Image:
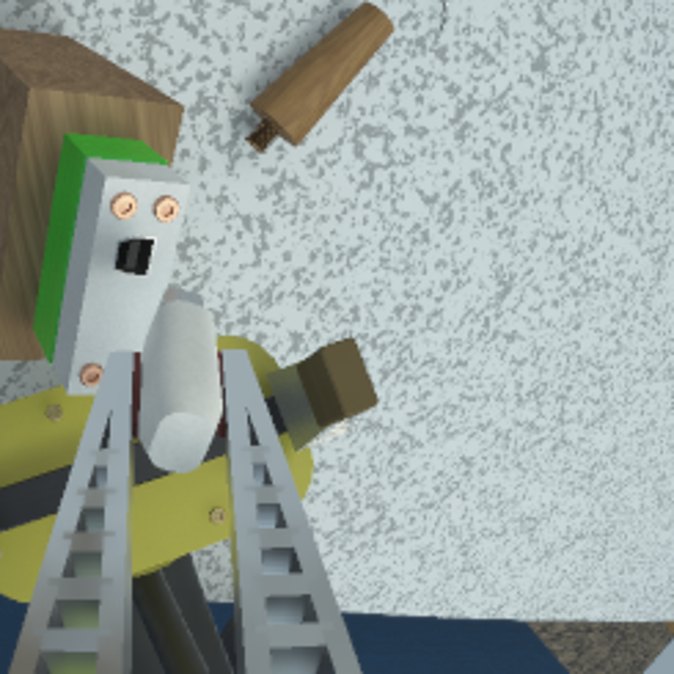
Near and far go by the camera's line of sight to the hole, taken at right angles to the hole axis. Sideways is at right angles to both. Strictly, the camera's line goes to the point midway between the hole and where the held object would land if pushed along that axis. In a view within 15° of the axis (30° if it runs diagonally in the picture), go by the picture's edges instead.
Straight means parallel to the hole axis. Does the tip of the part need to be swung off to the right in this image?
No.

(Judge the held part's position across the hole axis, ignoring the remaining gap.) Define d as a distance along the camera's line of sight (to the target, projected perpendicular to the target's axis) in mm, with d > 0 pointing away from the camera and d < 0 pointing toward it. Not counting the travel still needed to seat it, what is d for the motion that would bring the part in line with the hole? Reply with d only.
-4.8

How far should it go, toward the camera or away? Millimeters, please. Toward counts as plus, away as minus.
+4.8 mm

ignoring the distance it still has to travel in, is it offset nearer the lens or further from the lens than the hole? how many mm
further from the lens, 4.8 mm

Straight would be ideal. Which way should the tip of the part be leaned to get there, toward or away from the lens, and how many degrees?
Toward the lens, 14.0°
